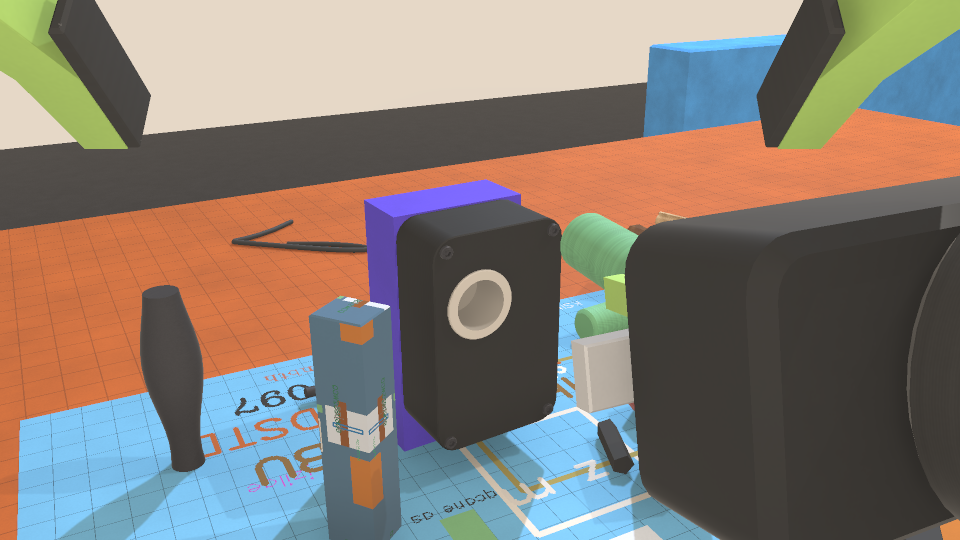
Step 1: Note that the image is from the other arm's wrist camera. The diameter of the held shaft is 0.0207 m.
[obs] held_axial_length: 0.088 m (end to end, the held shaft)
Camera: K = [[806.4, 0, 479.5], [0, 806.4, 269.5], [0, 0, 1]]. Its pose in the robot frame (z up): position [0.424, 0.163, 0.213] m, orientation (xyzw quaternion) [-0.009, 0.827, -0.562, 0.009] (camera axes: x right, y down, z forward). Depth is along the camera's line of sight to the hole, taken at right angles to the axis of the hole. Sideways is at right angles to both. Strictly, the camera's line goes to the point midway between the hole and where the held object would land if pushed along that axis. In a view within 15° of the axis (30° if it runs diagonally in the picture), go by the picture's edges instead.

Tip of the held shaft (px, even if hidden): (583, 239)
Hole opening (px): (481, 305)
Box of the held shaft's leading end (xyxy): [562, 216, 603, 261]
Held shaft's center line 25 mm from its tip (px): (622, 263)
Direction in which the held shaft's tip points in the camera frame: [-0.40, -0.34, 0.85]
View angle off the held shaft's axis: 36 degrees
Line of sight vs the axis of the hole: 39 degrees
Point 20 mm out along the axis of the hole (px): (508, 323)
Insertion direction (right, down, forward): [-0.52, -0.31, 0.79]
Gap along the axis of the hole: 41.8 mm
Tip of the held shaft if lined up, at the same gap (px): (541, 345)
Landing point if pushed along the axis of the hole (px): (517, 209)
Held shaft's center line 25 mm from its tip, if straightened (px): (630, 260)

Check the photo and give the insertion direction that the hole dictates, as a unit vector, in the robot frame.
[0.54, -0.84, 0.00]

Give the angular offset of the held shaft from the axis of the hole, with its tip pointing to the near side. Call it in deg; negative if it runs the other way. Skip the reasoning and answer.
-6

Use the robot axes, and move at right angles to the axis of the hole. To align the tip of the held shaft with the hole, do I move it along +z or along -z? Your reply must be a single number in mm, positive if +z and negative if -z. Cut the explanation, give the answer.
-37.3

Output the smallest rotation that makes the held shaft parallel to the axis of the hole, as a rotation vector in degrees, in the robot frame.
[0, 0, 8]

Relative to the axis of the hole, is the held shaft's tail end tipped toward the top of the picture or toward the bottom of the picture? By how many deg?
Down, 5 degrees

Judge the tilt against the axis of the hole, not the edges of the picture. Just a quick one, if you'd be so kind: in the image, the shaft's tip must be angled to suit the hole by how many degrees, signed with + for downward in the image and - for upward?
+5°
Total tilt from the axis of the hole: 8 degrees
